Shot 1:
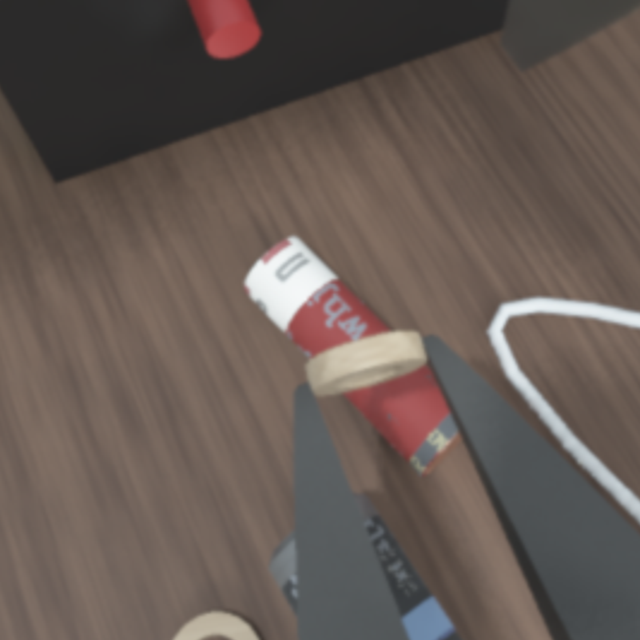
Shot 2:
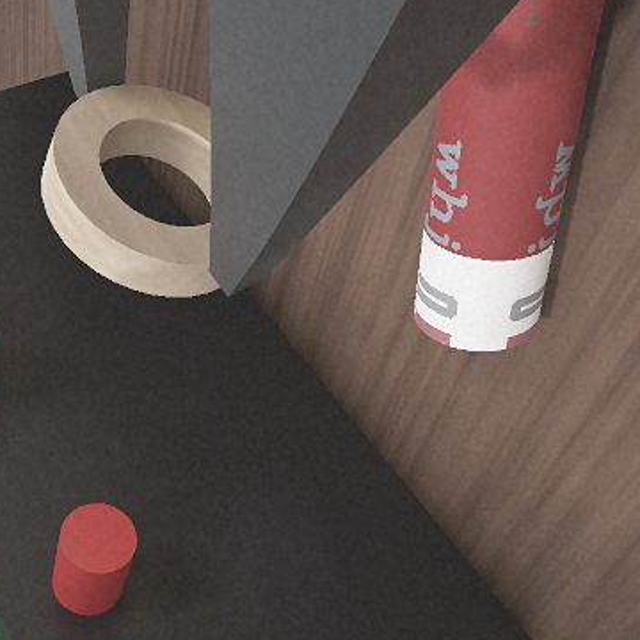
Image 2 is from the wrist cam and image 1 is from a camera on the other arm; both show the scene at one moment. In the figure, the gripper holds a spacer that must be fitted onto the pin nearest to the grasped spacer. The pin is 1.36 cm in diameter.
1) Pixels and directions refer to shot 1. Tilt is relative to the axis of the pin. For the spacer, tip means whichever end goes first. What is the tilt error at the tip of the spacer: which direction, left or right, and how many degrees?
Right, 7°

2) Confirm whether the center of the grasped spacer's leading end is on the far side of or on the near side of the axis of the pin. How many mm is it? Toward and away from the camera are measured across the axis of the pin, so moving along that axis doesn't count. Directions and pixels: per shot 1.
3.9 mm to the near side

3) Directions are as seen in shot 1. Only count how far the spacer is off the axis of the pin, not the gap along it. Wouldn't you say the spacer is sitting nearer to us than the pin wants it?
Yes

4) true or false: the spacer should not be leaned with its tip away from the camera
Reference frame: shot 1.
false

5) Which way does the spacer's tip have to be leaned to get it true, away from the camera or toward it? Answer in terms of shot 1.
Away
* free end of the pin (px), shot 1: (233, 39)
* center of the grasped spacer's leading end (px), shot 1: (362, 349)
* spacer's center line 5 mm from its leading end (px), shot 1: (368, 374)
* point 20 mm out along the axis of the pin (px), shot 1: (260, 105)
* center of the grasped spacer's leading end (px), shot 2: (150, 206)
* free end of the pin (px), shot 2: (98, 537)
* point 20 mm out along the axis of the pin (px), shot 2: (112, 482)
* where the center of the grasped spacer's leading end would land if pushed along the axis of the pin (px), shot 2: (78, 546)
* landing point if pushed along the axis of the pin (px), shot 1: (232, 30)

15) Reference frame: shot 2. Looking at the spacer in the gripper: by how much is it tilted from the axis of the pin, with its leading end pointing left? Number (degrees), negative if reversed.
10

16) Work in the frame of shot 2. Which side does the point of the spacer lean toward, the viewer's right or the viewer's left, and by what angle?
The viewer's left, 10°

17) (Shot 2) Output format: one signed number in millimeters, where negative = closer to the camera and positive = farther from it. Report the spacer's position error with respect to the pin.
-2.6
